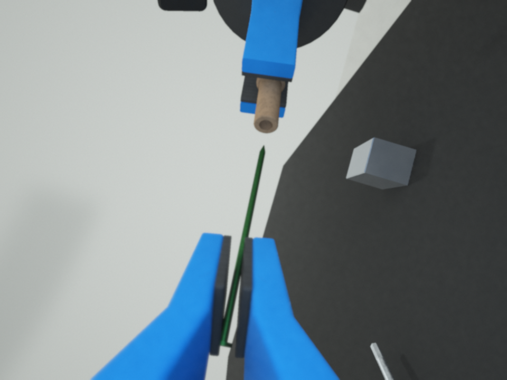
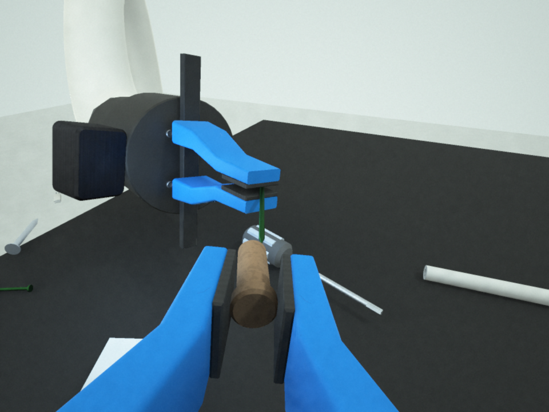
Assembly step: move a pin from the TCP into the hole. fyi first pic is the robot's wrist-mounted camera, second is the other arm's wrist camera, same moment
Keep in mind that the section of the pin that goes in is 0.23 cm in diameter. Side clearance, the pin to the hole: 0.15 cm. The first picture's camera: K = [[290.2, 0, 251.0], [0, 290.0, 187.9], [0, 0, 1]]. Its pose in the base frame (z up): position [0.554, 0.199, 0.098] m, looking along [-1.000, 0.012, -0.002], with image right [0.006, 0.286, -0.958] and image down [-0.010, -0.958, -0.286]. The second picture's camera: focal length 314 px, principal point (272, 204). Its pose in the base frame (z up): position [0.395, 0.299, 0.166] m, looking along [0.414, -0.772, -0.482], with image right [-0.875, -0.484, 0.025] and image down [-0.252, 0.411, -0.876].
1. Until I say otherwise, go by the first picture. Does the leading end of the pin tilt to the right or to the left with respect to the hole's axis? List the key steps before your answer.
Leading end at (263, 145)
50 mm back along its center line: (237, 273)
If it were straight, that would be at (248, 273)
The difference has a component of 11.6 px to the left
At about 3.4 px/mm, that's 11.6 / 3.4 = 3.4 mm
Its tail end leans asin(3.4 / 50) = 4° that way, so its leading end points to the right
Answer: right

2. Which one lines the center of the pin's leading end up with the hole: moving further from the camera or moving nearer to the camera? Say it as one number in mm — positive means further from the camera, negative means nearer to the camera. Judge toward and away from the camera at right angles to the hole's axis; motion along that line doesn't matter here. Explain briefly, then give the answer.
The first picture: leading end at (263, 145), hole at (265, 125)
The second picture: leading end at (261, 243), hole at (252, 251)
Let g be the gap along the axis, d the offset away from the first picture's camera, and s the offset to the right in the first picture
s ≈ 0.2 mm
In the first picture it looks 7.6 mm out along the axis: 0.69 g + 0.72 d = 7.6
In the second picture it looks 3.6 mm across the axis (right is positive): 0.99 d - 0.14 s = 3.6
Solving: g = 7.2 mm, d = 3.7 mm
Answer: -3.7

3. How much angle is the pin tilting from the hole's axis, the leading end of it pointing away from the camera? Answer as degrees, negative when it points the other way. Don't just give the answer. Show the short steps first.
If it were straight, the pin would be seen about 48° from end-on
It's seen about 50° from end-on
Its tail end leans 50 - 48 = 2° further from the camera, so its leading end points nearer to the camera
Answer: -2

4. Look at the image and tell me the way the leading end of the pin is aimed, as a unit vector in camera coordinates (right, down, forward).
[0.18, -0.84, 0.51]

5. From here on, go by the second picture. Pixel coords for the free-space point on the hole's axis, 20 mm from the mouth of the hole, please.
(251, 226)

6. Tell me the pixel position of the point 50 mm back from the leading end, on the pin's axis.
(262, 190)

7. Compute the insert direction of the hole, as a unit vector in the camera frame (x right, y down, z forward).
[0.08, 0.37, -0.93]

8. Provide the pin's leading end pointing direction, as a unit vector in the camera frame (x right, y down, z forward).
[0.02, 0.42, -0.91]

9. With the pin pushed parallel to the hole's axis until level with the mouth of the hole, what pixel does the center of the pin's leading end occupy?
(262, 253)

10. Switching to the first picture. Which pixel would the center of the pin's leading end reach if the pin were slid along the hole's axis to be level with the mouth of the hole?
(265, 132)

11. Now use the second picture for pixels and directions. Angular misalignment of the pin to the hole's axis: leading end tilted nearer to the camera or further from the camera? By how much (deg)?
further, 3°

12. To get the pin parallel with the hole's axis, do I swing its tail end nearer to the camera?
no
